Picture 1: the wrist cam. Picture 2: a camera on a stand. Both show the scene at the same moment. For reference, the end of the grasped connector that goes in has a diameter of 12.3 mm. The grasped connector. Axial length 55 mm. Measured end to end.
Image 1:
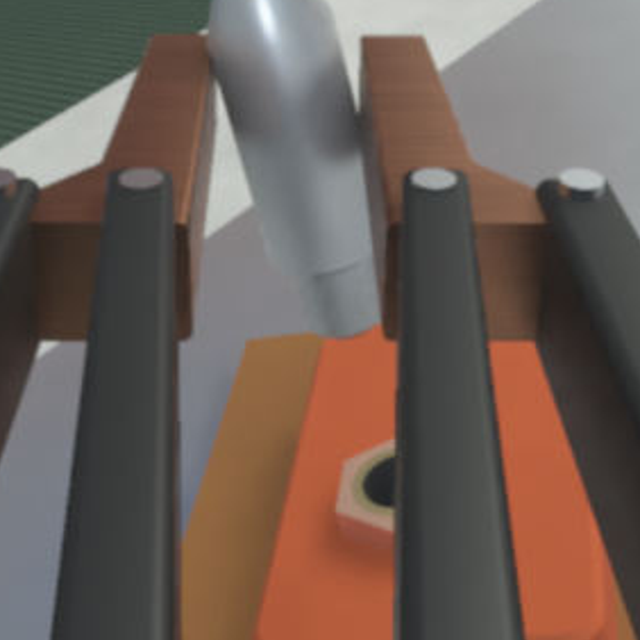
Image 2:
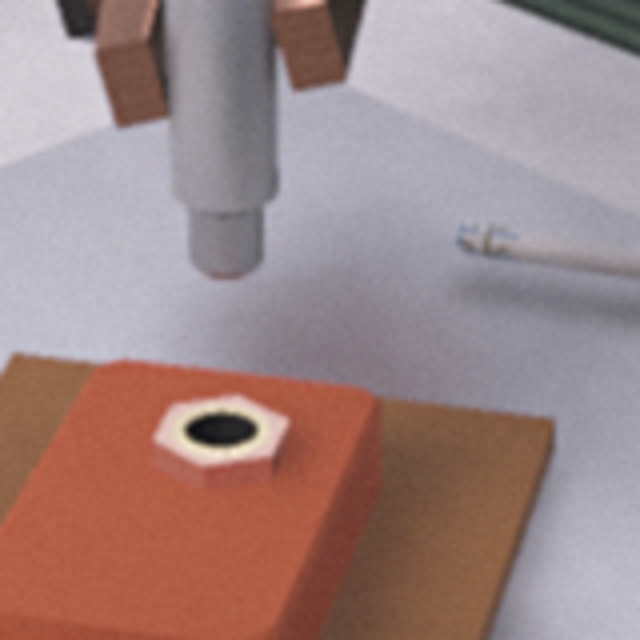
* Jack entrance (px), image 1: x=401, y=480
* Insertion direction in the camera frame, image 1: [0.24, 0.89, 0.38]
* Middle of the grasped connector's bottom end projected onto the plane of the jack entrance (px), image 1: x=393, y=482
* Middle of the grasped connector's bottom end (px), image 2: x=226, y=267
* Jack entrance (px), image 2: x=221, y=430
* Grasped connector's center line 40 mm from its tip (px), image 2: x=221, y=40
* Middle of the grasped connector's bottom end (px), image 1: x=349, y=322
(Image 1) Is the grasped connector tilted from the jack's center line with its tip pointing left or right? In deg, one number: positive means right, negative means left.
0
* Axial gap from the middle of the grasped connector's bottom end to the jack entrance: 29.9 mm
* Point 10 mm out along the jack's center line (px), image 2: x=220, y=376
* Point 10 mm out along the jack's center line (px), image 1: x=387, y=428
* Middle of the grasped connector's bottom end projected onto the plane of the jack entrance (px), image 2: x=229, y=430
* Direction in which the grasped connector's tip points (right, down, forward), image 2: [0.04, 0.93, 0.35]
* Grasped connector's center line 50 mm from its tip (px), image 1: x=264, y=10
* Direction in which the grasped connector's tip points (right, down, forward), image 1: [0.24, 0.89, 0.38]
